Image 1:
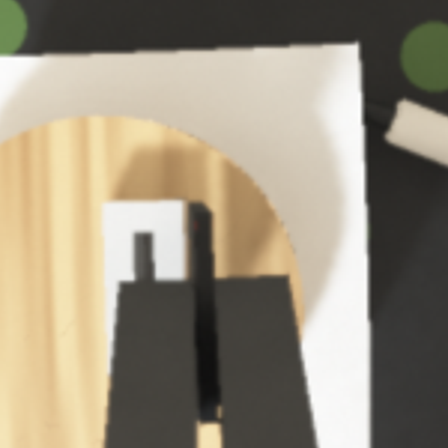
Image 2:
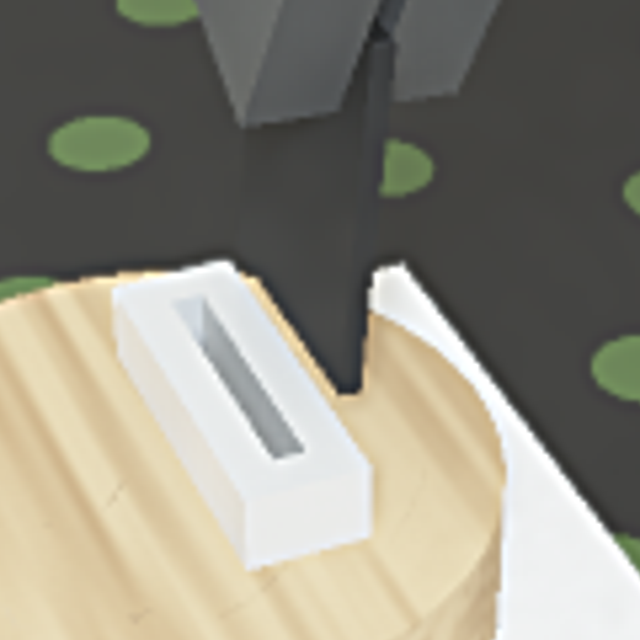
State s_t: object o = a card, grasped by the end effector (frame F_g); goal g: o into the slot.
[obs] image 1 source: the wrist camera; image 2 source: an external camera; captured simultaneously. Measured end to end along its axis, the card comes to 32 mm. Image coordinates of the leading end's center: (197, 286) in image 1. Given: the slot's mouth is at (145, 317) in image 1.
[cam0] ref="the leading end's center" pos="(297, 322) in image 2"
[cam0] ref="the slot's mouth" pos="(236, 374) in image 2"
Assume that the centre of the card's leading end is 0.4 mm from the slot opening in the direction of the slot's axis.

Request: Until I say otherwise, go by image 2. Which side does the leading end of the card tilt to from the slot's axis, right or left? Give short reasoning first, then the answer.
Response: Leading end at (297, 322)
10 mm back along its center line: (305, 221)
If it were straight, that would be at (295, 223)
The difference has a component of 10.4 px right
At about 11.68 px/mm, that's 10.4 / 11.68 = 0.9 mm
Its tail end leans asin(0.9 / 10) = 5° that way, so its leading end points left
Final answer: left
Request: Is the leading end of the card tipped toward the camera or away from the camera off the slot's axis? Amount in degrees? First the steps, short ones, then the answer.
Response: If it were straight, the card would be seen about 55° from end-on
It's seen about 58° from end-on
Its tail end leans 58 - 55 = 3° away from the camera, so its leading end points toward the camera
Final answer: toward, 3°
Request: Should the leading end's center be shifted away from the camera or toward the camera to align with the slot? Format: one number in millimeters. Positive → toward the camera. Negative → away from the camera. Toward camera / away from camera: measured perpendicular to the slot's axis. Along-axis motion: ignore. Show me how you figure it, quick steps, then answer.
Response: Leading end at (297, 322), slot at (236, 374)
Gap along the axis ≈ 0.4 mm
Pushed straight in, it lands at (297, 326)
Its miss has a component of 46.4 px away from the camera
Scale that way ≈ 6.74 px/mm
Offset = 46.4 / 6.74 = 6.9 mm
Final answer: 6.9
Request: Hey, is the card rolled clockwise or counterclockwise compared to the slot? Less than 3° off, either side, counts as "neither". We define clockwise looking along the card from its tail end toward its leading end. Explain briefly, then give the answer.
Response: Across its leading end, its midline runs from (286, 324) to (308, 320)
Matched to the slot, that would run from (286, 324) to (308, 320)
So it's rolled about 0°
Final answer: neither
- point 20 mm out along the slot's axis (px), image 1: (125, 343)
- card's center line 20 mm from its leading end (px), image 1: (202, 305)
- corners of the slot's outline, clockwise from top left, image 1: (132, 231), (153, 231), (158, 401), (137, 401)
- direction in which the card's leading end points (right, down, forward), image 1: [-0.01, 0.20, 0.98]
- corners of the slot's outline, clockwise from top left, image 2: (170, 301), (202, 294), (306, 451), (272, 460)
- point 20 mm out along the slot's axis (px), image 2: (227, 169)
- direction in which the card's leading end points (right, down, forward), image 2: [-0.08, 0.71, 0.70]
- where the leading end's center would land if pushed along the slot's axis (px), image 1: (197, 285)
